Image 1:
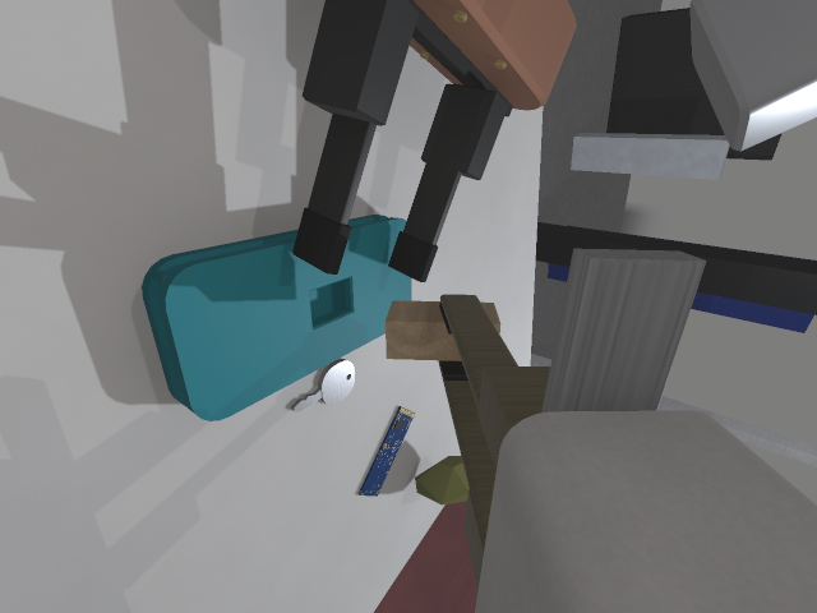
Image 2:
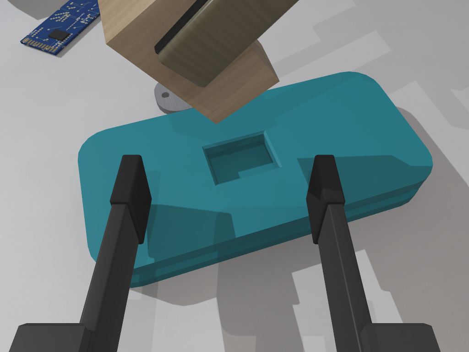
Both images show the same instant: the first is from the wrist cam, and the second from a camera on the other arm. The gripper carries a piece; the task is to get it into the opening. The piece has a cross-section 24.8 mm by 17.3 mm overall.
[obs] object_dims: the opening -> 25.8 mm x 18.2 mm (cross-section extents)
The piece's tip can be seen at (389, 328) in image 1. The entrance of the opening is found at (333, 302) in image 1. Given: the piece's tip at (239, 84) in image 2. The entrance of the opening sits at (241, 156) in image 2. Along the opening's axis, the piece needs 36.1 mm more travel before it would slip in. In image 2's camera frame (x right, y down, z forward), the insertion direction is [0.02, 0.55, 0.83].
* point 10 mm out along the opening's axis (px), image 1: (347, 307)
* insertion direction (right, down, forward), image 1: [-0.80, -0.27, 0.54]
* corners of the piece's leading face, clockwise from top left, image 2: (203, 87), (261, 44), (279, 81), (216, 124)
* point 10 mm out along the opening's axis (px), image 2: (241, 141)
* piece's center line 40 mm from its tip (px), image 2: (156, 5)
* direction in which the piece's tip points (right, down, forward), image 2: [0.52, 0.30, 0.80]
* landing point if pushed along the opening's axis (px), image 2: (239, 150)
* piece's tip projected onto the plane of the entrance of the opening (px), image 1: (333, 307)
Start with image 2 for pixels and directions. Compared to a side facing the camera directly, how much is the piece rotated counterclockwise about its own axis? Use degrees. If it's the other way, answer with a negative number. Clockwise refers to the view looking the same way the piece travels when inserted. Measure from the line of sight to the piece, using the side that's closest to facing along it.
-18
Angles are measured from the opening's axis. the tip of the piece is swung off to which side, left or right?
right
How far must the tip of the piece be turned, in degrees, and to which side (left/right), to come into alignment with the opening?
31 degrees, left
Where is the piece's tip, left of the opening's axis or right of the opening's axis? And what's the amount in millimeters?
left, 0.7 mm
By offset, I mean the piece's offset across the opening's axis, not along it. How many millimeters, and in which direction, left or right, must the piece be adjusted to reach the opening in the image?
0.7 mm, right
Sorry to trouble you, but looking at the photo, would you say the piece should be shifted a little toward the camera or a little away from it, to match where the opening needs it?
toward
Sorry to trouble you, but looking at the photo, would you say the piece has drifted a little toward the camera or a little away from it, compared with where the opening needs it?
away
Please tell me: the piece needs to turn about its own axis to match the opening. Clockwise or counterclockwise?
counterclockwise
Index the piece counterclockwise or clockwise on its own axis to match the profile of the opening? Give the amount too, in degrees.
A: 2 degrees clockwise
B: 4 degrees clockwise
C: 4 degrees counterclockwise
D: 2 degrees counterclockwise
D
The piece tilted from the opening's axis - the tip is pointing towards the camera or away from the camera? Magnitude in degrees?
away, 13 degrees
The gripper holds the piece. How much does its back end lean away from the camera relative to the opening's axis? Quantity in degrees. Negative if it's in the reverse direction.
-13
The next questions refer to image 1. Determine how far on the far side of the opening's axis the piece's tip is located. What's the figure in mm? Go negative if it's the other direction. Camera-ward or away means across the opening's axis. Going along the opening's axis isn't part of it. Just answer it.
1.4
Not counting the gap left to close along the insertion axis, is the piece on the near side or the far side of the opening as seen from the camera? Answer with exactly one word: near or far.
far
